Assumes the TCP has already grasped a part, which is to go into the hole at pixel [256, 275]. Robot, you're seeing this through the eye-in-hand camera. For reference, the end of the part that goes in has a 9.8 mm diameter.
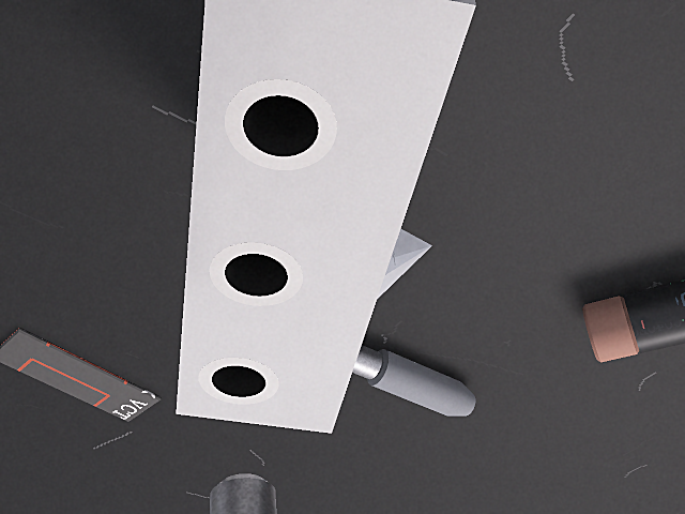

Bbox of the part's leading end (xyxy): [220, 473, 265, 495]
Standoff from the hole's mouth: 28.6 mm
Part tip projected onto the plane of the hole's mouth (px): (260, 336)
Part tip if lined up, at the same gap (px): (235, 427)
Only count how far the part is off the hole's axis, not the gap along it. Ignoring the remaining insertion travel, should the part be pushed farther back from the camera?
No.
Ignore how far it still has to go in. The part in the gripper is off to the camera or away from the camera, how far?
Away from the camera, 16.0 mm.
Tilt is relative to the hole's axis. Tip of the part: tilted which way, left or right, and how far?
8° to the left
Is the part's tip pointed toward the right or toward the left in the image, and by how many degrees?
Toward the left, 8°
